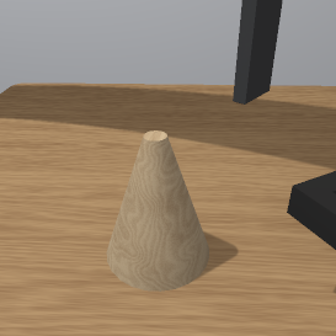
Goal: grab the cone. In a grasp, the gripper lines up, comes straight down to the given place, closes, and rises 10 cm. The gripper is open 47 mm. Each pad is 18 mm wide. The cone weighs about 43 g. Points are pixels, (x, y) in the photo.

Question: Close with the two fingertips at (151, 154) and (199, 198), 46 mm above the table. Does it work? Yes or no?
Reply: Yes
